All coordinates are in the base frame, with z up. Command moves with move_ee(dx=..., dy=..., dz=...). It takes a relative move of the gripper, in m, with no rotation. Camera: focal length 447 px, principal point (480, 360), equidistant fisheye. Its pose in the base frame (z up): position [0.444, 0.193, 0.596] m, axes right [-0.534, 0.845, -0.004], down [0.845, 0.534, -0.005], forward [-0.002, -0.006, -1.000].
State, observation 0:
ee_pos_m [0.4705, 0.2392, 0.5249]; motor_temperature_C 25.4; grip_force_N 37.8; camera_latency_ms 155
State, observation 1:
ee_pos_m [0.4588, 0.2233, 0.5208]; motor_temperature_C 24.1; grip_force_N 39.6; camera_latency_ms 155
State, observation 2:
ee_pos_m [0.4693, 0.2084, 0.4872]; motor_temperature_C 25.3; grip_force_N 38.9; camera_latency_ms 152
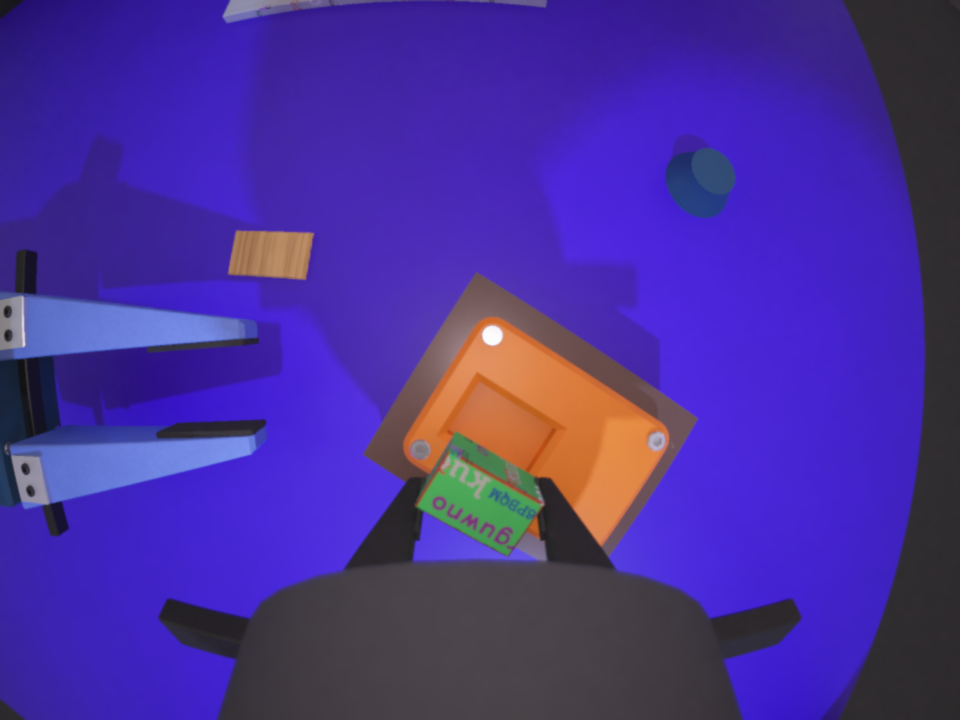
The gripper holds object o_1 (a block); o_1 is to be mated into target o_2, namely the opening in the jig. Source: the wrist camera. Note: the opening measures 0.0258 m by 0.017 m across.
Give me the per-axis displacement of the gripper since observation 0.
[-0.0012, -0.0308, -0.0377]

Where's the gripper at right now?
[0.4693, 0.2084, 0.4872]
